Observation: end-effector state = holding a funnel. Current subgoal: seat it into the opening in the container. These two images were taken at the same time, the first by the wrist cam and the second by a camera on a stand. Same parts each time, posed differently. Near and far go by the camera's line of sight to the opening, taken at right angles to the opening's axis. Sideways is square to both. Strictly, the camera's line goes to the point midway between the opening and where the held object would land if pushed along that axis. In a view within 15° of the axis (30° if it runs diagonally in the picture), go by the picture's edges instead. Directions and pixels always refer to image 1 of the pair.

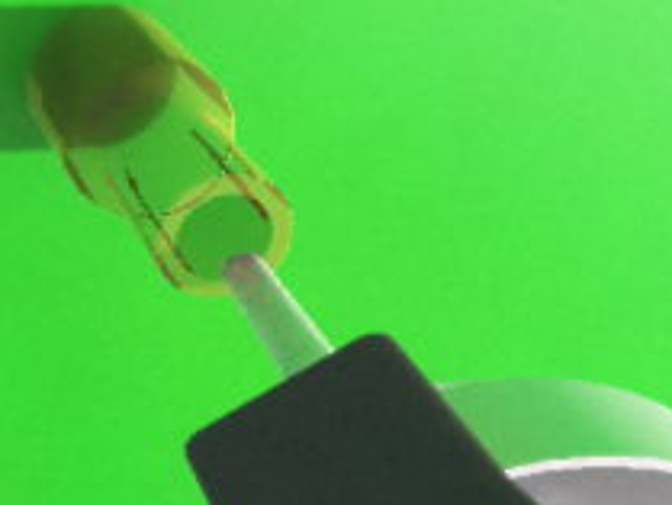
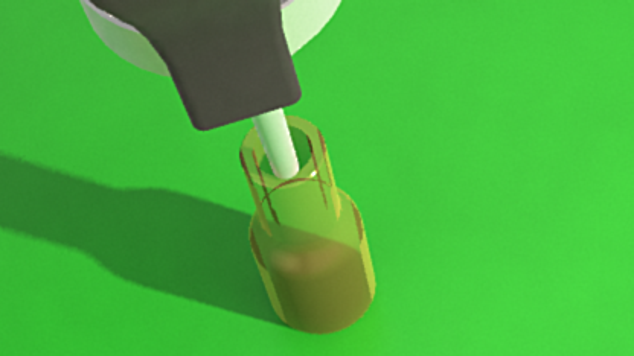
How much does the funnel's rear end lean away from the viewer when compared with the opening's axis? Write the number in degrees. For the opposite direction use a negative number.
-2

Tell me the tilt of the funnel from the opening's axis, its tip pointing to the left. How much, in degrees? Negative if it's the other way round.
-2

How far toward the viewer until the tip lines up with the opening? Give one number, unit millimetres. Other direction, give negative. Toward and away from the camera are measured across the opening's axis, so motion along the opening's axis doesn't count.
4.9
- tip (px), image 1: (243, 270)
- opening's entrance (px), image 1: (224, 238)
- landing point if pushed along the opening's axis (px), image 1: (240, 266)

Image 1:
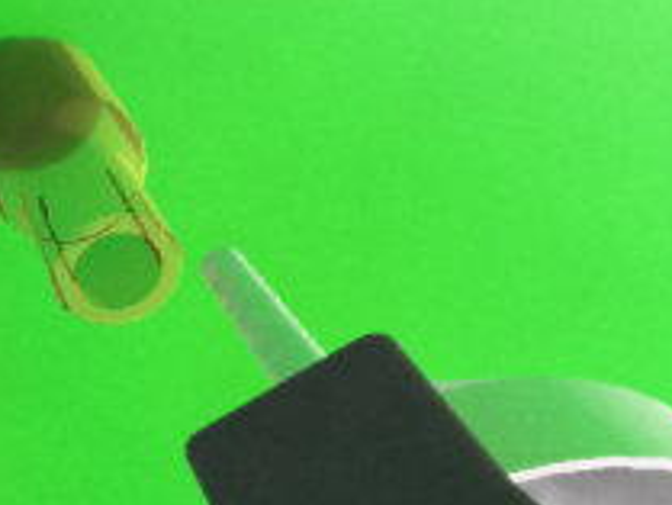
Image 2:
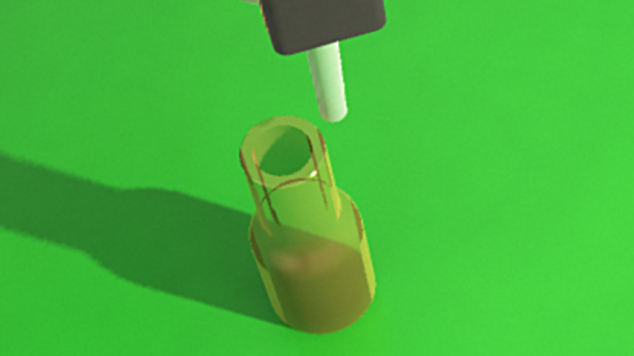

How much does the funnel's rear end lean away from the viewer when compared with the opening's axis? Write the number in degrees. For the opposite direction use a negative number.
0

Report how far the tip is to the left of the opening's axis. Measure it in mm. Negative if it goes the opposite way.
-11.7

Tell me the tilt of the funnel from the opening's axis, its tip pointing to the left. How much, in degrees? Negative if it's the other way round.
2
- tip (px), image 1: (221, 265)
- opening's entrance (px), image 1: (117, 271)
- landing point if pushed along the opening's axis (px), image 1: (197, 229)

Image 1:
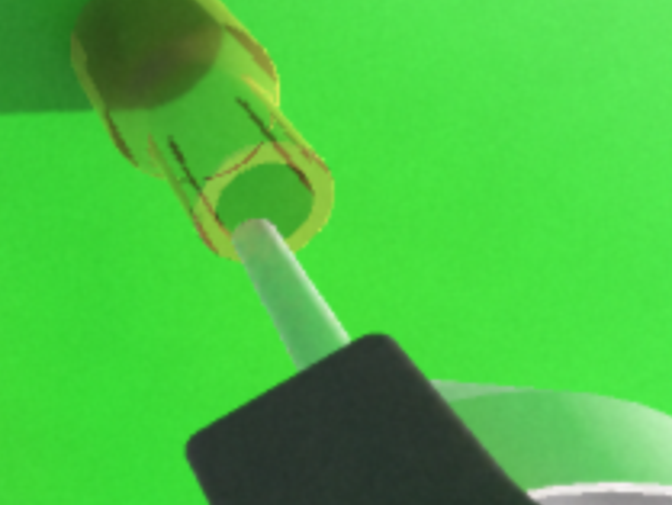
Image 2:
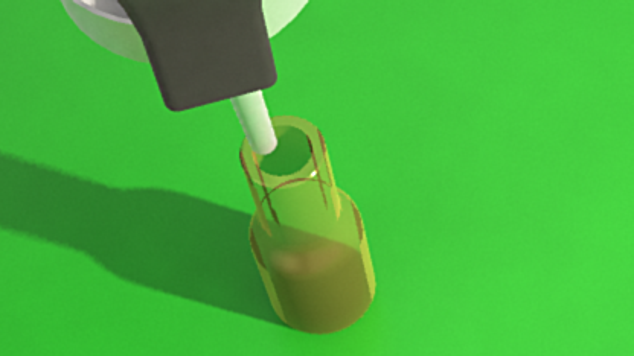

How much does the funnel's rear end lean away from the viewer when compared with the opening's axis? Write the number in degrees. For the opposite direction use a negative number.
1

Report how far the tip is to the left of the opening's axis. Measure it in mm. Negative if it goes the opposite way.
3.2

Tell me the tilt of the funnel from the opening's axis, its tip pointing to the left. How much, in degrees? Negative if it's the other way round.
-2

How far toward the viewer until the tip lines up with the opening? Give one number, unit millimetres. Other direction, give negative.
0.1
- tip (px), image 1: (253, 236)
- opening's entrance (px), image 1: (264, 205)
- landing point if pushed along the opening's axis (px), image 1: (242, 219)

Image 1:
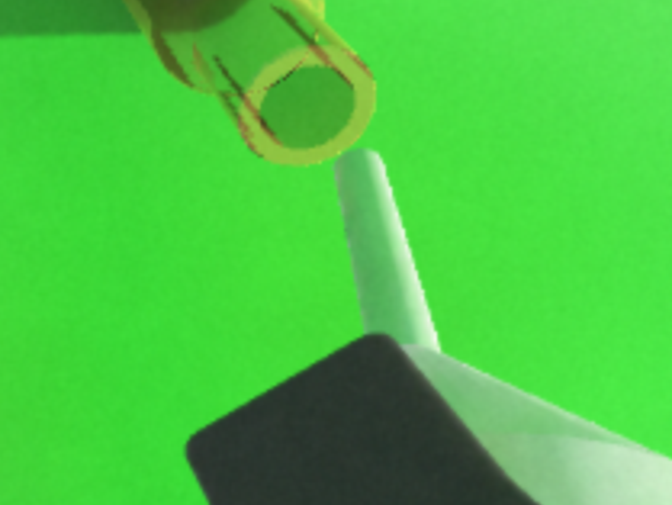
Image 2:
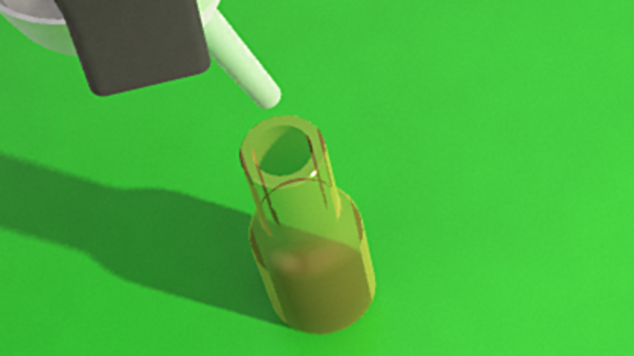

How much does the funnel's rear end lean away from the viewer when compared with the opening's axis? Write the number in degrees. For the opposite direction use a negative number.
3

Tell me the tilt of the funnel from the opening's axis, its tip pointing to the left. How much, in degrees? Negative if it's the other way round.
-15

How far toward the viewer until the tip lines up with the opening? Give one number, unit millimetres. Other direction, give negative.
-0.6
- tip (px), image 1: (357, 165)
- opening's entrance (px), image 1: (307, 108)
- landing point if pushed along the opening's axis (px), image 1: (307, 103)

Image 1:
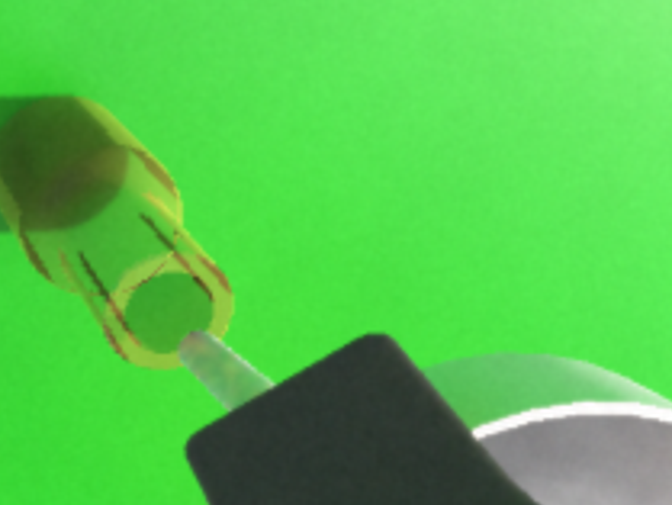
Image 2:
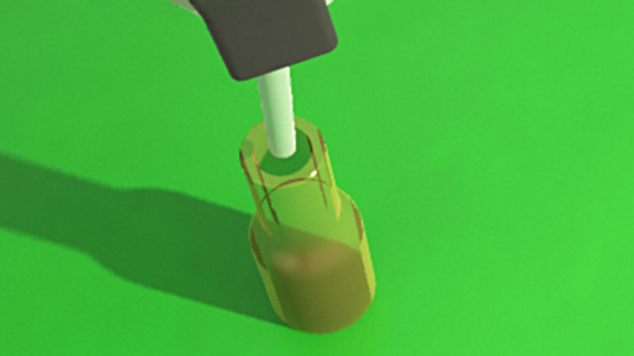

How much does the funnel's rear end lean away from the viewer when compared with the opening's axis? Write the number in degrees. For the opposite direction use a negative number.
-4

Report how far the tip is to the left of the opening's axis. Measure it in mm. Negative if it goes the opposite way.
-0.2

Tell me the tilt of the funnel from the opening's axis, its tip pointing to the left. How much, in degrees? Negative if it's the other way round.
6

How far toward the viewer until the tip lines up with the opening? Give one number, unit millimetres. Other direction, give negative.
3.2
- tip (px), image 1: (197, 349)
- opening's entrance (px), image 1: (168, 313)
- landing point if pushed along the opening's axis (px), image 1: (182, 329)
